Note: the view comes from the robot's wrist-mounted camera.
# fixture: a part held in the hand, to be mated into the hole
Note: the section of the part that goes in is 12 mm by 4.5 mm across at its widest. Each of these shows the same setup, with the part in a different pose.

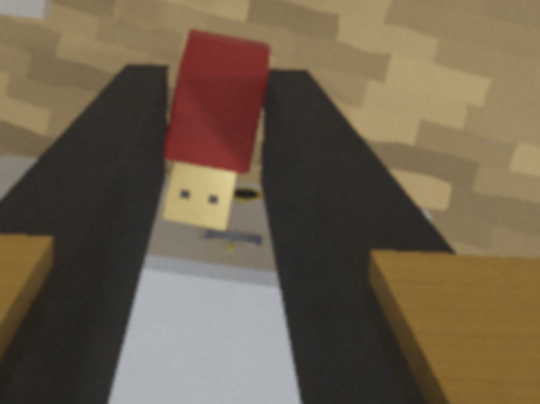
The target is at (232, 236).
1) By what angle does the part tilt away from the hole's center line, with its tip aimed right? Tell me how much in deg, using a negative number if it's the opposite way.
-7
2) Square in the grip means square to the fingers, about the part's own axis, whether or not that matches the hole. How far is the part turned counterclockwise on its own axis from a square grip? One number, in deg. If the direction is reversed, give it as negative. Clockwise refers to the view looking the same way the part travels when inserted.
0
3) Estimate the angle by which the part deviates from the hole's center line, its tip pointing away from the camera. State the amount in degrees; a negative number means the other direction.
1
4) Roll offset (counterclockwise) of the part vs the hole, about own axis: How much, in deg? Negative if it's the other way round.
8
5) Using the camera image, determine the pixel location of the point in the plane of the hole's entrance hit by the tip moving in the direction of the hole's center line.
(192, 260)

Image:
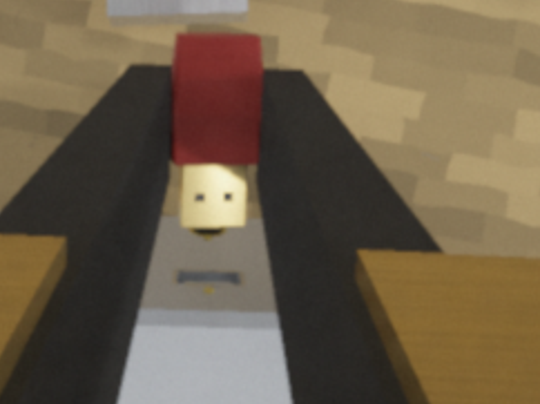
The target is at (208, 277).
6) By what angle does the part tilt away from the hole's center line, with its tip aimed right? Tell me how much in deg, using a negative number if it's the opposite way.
0
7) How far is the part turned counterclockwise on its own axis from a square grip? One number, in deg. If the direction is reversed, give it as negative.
9
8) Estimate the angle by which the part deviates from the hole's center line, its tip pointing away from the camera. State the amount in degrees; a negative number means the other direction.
-1
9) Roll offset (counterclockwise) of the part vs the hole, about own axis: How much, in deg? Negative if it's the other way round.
8
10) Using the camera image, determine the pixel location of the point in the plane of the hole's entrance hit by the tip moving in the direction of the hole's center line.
(209, 288)

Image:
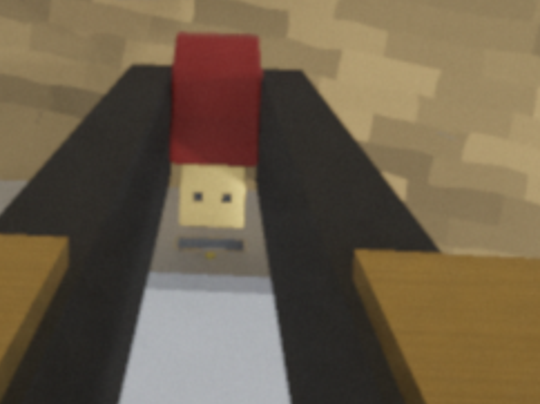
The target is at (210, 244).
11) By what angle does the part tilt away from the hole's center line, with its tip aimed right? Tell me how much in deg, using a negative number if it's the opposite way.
0
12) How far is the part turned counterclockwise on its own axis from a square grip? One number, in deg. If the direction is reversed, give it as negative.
0
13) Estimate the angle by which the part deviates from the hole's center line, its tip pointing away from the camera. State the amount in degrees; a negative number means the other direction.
0
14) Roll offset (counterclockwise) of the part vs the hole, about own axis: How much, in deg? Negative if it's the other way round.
0
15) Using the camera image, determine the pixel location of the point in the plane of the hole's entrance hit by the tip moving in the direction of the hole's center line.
(210, 244)

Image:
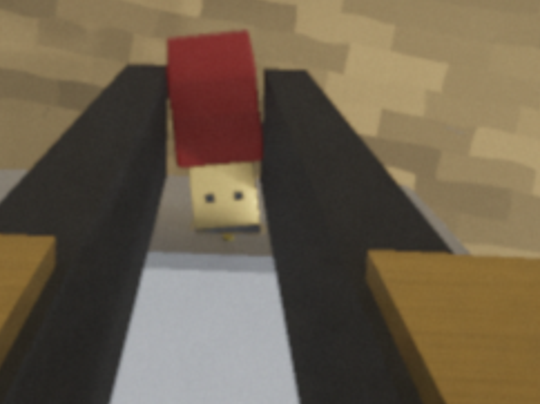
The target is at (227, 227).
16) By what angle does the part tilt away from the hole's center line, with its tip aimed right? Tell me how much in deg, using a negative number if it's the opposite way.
8
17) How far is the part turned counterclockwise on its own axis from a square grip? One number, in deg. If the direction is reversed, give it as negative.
0
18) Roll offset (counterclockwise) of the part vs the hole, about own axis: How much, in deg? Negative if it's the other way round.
0
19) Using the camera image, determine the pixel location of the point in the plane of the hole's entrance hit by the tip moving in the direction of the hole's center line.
(227, 227)

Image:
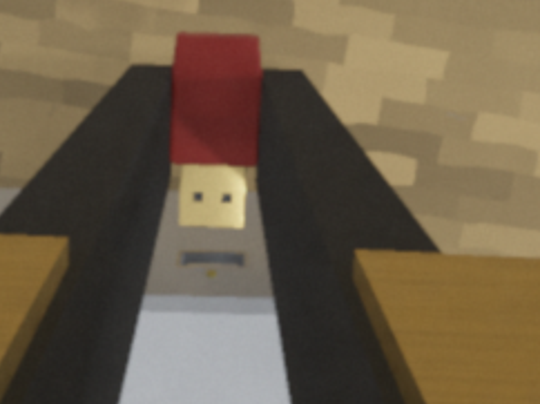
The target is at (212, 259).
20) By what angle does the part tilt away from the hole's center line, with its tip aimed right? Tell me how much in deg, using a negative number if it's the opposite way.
-2
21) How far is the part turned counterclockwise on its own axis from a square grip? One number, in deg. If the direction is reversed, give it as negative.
0
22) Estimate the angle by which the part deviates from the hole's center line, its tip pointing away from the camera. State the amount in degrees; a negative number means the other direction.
-5
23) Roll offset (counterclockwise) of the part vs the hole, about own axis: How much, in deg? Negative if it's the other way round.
2
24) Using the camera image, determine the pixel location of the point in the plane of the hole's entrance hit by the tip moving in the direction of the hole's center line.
(211, 268)

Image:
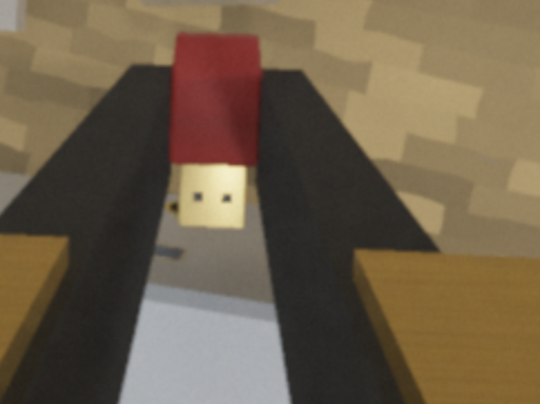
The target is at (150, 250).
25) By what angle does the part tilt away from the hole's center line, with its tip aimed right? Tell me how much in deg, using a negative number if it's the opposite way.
0
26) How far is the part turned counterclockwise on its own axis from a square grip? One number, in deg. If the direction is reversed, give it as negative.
0
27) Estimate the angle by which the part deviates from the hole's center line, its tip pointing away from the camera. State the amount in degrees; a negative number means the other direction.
0
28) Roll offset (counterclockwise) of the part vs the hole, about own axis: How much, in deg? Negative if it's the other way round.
13
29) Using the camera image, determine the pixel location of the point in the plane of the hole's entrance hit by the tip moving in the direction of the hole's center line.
(210, 256)

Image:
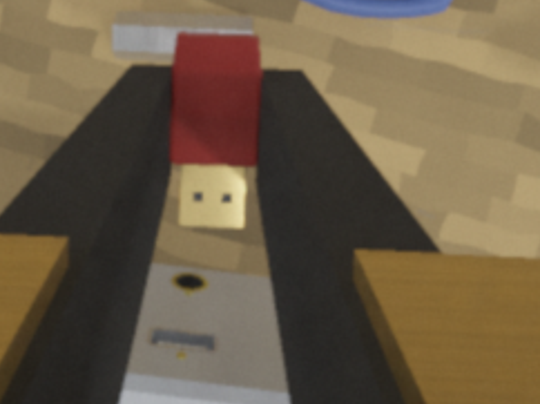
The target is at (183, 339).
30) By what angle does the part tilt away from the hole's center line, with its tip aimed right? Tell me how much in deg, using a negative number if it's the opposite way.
4
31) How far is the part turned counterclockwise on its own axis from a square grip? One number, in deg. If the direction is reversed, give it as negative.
0
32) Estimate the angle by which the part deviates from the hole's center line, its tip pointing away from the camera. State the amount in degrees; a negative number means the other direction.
0
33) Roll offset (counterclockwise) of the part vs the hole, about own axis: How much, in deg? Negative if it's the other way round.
1
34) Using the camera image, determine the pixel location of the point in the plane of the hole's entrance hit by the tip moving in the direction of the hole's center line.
(196, 351)

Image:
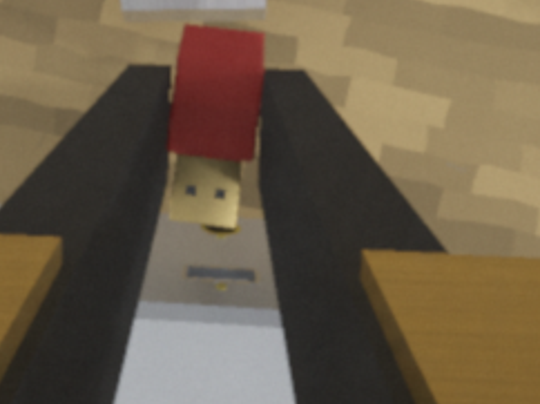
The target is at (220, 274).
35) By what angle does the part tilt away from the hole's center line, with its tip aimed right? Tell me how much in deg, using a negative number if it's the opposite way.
-4
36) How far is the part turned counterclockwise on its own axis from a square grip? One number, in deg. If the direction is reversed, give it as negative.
0
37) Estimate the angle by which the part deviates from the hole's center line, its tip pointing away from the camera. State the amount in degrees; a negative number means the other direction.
-9
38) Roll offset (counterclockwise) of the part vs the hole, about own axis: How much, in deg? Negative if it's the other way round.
0
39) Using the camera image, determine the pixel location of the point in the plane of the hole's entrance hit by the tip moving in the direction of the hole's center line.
(199, 270)
